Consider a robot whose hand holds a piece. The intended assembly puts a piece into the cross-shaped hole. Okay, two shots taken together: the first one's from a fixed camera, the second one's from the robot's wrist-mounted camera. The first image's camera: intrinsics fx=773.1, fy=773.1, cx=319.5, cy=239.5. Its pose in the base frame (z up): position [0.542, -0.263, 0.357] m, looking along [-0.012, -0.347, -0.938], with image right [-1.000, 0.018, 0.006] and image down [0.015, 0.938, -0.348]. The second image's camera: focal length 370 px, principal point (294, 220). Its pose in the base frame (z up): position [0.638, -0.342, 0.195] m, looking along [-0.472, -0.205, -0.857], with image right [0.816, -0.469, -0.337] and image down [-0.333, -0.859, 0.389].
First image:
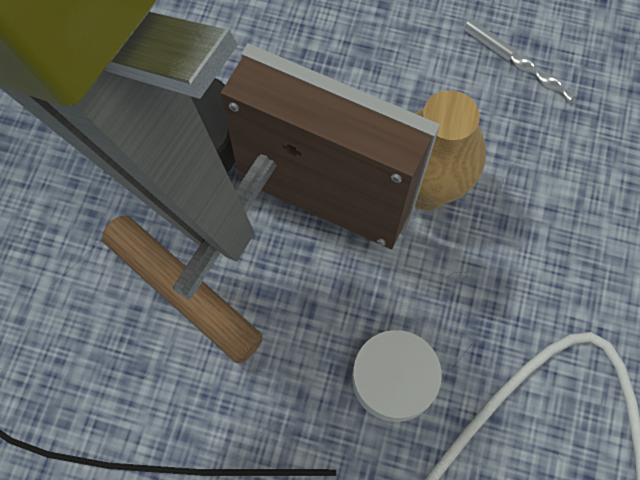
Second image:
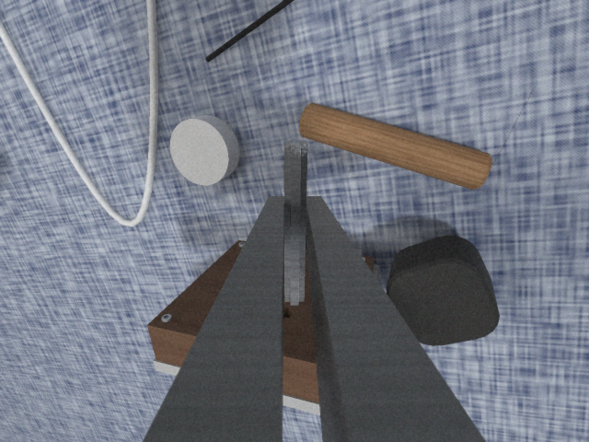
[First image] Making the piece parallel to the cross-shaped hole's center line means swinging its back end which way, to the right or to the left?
Right
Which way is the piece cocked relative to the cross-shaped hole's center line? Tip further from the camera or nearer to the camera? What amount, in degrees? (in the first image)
Nearer, 1°
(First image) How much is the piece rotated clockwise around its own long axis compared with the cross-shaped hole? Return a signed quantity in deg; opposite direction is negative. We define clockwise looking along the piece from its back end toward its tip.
-21
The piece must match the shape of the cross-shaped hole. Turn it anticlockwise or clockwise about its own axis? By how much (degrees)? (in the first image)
Clockwise, 21°
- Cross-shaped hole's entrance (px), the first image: (291, 150)
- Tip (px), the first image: (268, 159)
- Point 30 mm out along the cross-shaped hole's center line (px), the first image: (256, 213)
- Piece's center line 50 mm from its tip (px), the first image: (200, 264)
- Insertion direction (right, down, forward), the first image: [0.44, -0.84, 0.32]
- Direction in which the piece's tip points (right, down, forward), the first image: [0.49, -0.82, 0.30]
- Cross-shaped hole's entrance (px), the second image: (281, 312)
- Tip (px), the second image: (294, 300)
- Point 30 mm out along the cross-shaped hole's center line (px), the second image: (277, 248)
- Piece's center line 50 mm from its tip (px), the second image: (295, 179)
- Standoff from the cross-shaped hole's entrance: 8 mm
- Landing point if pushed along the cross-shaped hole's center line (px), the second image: (295, 316)
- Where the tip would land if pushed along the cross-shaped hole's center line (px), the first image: (277, 143)
